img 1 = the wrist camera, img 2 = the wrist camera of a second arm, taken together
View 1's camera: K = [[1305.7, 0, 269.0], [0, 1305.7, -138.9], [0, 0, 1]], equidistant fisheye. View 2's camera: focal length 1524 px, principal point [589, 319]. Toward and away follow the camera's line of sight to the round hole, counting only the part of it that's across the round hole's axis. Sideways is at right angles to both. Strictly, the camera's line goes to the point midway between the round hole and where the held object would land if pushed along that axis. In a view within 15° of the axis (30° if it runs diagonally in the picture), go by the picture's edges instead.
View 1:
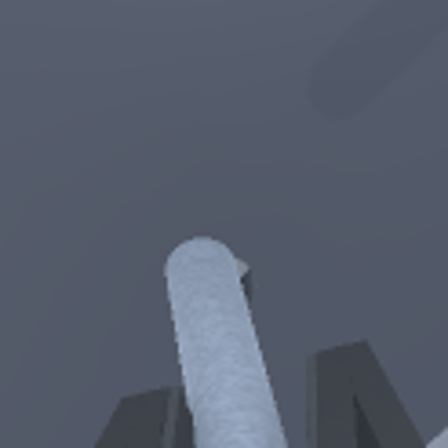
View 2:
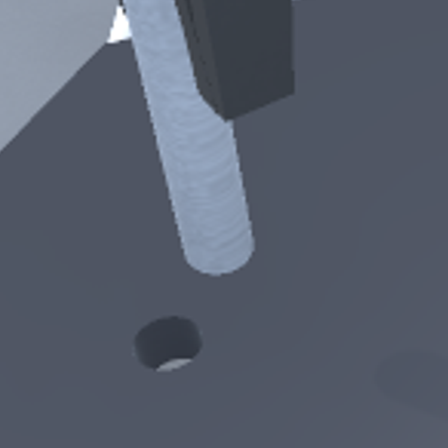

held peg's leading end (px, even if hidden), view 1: [200, 267]
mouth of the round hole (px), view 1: [222, 285]
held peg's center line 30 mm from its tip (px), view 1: [238, 437]
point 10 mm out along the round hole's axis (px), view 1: [224, 332]
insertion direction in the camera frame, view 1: [-0.06, -0.18, 0.98]
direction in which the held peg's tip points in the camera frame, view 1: [-0.15, -0.17, 0.97]
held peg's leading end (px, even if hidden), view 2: [219, 250]
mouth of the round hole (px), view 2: [168, 342]
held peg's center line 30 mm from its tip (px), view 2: [173, 34]
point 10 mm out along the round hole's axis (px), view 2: [149, 279]
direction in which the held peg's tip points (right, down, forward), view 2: [-0.06, 0.59, 0.81]
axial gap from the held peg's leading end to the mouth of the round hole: 9 mm
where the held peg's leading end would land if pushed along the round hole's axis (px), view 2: [233, 310]
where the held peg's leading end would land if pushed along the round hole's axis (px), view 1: [199, 225]

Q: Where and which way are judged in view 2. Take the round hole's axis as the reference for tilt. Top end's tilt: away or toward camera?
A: toward

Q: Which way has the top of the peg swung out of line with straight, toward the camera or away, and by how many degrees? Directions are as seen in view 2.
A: Toward the camera, 5°

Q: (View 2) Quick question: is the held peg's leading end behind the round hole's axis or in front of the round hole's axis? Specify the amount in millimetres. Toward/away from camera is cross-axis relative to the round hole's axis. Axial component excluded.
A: behind, 2 mm

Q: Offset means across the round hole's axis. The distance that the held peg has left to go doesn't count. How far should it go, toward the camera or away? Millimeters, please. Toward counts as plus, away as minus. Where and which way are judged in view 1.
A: -7 mm

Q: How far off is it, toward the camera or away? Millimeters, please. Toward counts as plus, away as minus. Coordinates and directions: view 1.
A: +7 mm

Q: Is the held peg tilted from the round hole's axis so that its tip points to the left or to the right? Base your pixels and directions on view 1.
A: left
